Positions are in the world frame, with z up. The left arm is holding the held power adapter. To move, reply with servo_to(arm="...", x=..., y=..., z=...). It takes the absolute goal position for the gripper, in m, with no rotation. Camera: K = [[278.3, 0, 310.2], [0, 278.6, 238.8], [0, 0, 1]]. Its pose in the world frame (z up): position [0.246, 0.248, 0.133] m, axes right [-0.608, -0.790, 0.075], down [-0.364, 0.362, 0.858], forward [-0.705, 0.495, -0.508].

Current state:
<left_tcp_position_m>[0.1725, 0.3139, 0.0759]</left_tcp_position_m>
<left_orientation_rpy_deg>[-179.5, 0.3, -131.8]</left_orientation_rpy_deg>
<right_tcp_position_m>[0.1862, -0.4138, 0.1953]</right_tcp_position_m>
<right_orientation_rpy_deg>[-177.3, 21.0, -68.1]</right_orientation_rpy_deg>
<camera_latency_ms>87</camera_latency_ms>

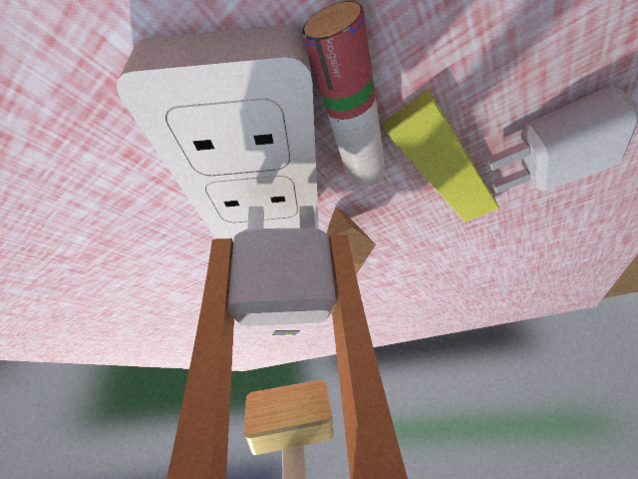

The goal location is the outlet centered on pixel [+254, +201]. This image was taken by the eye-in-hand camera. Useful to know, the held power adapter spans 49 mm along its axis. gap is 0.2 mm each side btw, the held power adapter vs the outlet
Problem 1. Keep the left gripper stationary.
servo_to(arm="left", x=0.1725, y=0.3139, z=0.0759)
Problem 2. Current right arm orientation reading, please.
[-177.3, 21.0, -68.1]
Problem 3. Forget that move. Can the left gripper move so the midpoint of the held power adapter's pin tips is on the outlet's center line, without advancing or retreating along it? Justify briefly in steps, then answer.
Now at [0.1725, 0.3139, 0.0759]
Move by [0.0045, 0.0127, 0.0000]
x: 0.1725 + 0.0045 = 0.1770
y: 0.3139 + 0.0127 = 0.3266
z: 0.0759 + 0.0000 = 0.0759
=> servo_to(arm="left", x=0.1770, y=0.3266, z=0.0759)
